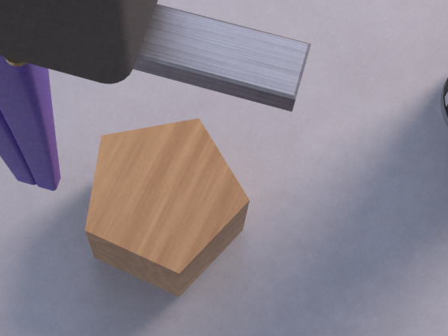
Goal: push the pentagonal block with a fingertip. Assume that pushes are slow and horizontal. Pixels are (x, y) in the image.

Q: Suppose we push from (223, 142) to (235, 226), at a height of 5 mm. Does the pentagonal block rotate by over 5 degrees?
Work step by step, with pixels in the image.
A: In the image, it goes mostly down.
The center of mass is at (163, 206). Projected to the push's height, it's at (164, 217).
The push's line passes right of the center of mass.
Pushing down, right of the center of mass, turns it clockwise.
Answer: Yes.
